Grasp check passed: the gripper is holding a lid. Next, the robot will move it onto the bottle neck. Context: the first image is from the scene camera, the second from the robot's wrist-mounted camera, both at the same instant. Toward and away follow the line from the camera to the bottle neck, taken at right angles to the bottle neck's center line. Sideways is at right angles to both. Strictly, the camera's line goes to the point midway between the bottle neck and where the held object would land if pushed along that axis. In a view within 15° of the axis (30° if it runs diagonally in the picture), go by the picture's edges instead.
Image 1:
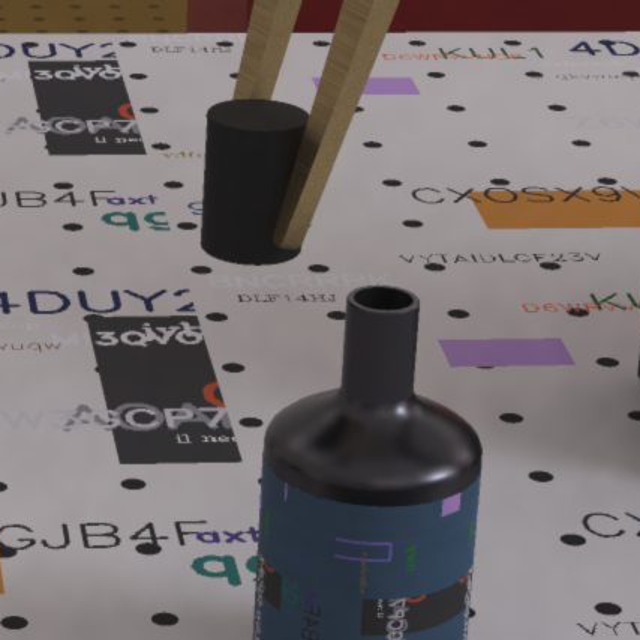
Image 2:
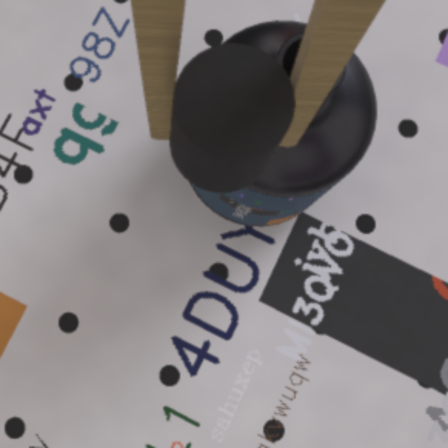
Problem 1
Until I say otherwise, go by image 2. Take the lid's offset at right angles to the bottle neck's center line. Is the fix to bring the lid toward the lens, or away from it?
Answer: Away from the lens, 25 mm.
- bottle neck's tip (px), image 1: [383, 298]
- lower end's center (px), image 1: [250, 248]
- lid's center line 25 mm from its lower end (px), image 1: [257, 124]
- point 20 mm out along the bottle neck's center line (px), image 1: [390, 201]
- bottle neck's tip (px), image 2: [311, 63]
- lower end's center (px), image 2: [220, 142]
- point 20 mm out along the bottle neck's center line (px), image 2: [332, 28]
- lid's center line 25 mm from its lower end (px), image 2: [232, 104]
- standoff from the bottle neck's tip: 7 mm
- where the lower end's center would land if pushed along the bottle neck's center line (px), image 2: [217, 151]
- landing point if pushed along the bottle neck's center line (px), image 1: [249, 281]
